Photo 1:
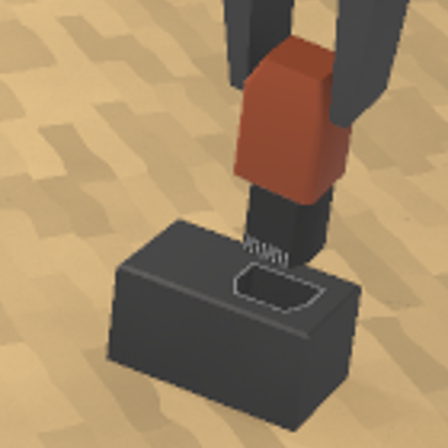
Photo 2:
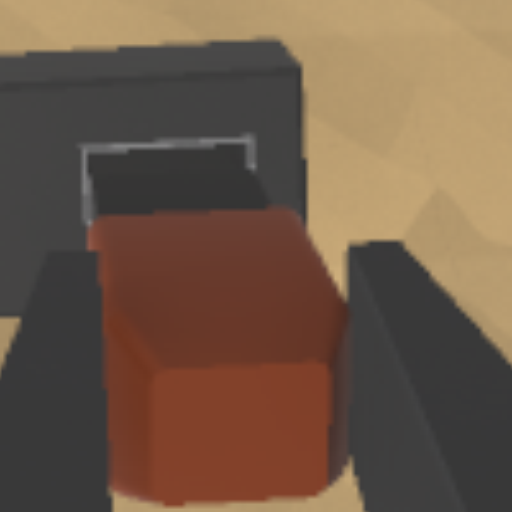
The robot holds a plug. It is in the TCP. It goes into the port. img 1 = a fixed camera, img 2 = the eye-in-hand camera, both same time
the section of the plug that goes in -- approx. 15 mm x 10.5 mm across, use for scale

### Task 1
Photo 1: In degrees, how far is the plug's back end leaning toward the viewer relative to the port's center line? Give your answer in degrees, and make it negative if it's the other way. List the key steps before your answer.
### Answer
Tip at [278, 247]
30 mm back along its center line: [296, 123]
If it were straight, that would be at [297, 113]
The difference has a component of 8.4 px toward the viewer
At about 2.41 px/mm, that's 8.4 / 2.41 = 3.5 mm
Its back end leans asin(3.5 / 30) = 7° that way, so its tip points away from the viewer
=> +7
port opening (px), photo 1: [274, 289]
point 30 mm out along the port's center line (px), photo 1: [293, 158]
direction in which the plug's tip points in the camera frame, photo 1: [-0.19, 0.86, 0.47]
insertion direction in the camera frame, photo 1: [-0.18, 0.91, 0.37]
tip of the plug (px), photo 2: [172, 226]
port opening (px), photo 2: [170, 203]
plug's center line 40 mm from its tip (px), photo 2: [230, 405]
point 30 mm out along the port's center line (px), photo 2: [189, 281]
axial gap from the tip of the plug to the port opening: 9.7 mm
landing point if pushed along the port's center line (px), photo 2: [167, 203]
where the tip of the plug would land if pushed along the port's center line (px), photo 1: [272, 288]
